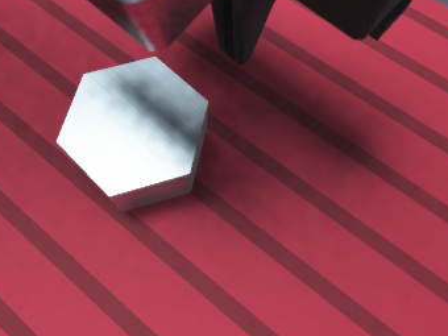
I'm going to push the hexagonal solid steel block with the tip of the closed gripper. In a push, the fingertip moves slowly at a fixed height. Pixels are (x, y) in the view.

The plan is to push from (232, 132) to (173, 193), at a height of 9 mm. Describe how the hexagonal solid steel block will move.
It slides, and turns clockwise by about 25° (seen from above).
